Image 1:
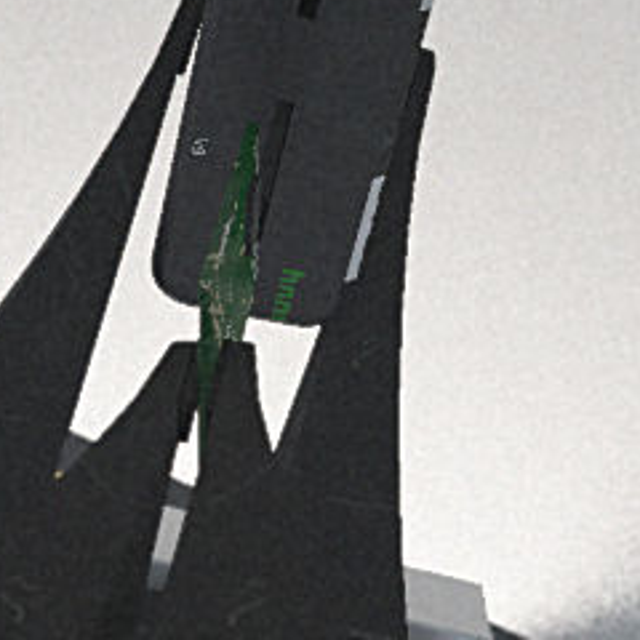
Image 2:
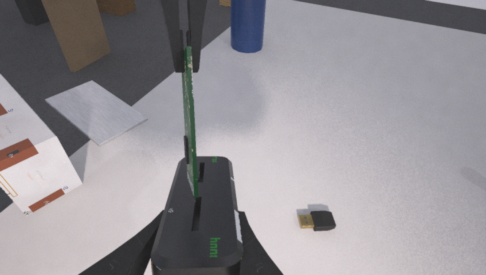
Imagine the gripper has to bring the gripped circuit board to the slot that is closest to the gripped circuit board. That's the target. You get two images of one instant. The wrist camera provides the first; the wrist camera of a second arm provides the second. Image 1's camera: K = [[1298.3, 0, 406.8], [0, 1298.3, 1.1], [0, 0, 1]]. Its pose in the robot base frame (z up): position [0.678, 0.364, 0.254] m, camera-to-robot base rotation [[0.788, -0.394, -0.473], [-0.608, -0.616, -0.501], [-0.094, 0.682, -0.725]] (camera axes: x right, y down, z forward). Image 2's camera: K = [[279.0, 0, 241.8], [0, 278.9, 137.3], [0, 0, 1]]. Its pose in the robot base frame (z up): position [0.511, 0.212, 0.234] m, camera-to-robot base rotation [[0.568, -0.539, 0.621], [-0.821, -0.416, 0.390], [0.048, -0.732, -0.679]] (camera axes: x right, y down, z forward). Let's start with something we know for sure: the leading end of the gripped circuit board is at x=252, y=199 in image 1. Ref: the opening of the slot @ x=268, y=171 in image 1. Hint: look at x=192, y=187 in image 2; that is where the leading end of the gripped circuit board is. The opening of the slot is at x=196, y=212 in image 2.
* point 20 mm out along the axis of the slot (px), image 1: x=259, y=240
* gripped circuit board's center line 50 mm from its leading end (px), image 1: x=210, y=365
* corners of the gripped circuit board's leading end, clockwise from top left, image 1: x=247, y=122, x=259, y=122, x=257, y=275, x=246, y=274
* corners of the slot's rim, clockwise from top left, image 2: x=195, y=196, x=201, y=196, x=198, y=230, x=191, y=231
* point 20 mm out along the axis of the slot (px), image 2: x=196, y=169
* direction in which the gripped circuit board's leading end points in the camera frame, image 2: [0.02, 0.98, 0.19]
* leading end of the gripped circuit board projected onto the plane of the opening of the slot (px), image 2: x=192, y=210
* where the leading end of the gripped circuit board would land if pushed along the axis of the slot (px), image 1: x=258, y=162

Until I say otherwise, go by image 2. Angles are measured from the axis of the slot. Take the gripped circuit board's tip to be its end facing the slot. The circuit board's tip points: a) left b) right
b

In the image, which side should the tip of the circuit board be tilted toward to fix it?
Left

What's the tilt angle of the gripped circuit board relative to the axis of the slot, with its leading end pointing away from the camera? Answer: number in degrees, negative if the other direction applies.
-9

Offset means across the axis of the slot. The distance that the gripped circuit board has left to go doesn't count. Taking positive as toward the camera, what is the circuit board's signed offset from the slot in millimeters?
-1.3 mm

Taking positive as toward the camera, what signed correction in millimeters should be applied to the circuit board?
+1.3 mm

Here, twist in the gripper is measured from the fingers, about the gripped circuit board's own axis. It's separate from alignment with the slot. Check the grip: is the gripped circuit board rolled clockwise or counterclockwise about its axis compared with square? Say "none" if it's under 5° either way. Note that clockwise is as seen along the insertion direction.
none

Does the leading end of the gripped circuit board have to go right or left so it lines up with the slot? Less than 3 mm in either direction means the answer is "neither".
neither

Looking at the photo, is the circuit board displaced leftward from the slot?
Yes

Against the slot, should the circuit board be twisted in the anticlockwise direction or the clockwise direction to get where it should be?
clockwise

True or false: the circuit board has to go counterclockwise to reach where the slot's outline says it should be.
False.

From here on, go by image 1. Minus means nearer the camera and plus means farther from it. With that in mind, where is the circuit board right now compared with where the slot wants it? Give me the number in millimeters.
-1.3 mm

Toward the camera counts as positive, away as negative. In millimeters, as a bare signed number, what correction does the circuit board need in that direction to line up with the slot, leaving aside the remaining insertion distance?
-1.3
